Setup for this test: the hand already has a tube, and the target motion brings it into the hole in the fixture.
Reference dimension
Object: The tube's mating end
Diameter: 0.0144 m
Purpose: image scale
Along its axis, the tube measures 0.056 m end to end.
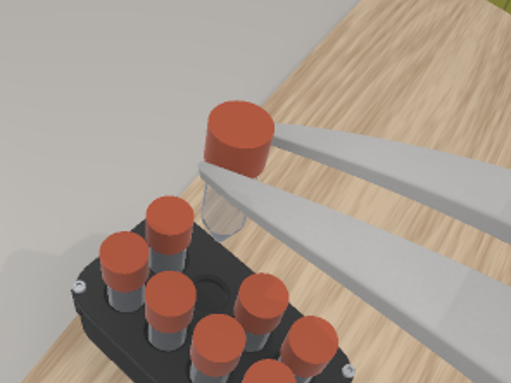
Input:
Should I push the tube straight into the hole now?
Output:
Yes. It's lined up and straight, so slide it straight in.
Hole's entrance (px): (207, 294)
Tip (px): (219, 237)
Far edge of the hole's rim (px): (211, 277)
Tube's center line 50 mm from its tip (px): (238, 137)
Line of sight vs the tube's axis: 33°
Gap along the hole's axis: 41.2 mm
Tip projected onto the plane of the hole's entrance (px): (207, 294)
